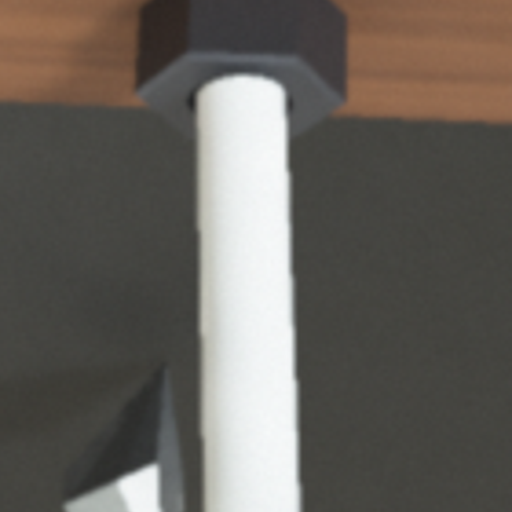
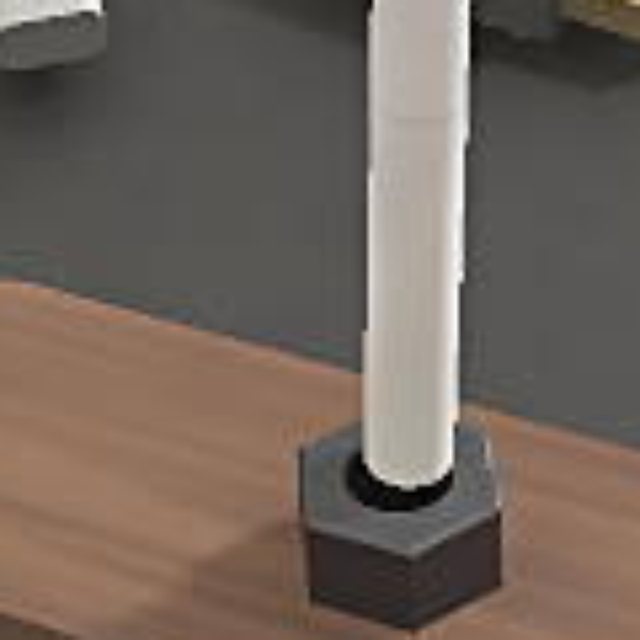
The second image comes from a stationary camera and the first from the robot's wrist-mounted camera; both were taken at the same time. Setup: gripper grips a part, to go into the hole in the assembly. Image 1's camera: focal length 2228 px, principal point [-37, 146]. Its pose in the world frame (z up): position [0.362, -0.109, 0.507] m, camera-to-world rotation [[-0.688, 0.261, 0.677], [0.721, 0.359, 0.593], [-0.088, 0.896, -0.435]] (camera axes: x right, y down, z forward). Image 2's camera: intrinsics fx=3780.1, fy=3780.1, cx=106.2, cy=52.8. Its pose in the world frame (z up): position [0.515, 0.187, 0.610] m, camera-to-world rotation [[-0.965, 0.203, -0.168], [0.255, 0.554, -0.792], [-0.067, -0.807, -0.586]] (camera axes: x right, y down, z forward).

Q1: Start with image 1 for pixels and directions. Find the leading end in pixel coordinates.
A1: [240, 95]

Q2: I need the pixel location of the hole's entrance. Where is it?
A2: [239, 103]

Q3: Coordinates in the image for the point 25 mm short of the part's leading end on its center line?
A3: [249, 428]

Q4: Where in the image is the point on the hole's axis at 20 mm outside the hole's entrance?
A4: [229, 359]

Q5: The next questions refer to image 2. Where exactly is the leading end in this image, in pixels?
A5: [408, 455]

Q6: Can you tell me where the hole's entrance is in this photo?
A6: [398, 475]

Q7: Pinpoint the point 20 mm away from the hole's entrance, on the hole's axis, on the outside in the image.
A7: [391, 251]

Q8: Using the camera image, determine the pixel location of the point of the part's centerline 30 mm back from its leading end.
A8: [417, 127]

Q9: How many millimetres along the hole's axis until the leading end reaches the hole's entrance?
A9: 0.4 mm

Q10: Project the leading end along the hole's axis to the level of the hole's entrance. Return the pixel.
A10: [409, 458]

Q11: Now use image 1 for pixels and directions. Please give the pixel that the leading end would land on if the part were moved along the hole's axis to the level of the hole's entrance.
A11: [240, 91]

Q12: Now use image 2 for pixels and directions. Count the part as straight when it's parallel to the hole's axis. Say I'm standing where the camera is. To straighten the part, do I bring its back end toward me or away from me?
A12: Away

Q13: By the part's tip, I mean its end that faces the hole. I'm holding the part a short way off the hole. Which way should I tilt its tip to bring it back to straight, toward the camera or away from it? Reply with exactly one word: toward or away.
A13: toward

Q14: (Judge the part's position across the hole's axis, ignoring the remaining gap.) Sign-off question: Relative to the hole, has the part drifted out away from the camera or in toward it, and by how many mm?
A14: Out away from the camera, 1.6 mm

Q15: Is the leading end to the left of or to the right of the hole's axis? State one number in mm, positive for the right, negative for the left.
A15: 0.8

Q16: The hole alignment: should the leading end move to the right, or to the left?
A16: left

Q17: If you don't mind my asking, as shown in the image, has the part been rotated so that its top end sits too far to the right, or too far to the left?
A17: Its top end sits 2.2° too far to the right.

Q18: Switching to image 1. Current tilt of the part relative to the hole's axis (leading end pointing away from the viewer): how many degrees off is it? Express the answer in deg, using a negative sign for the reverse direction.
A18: -2.1
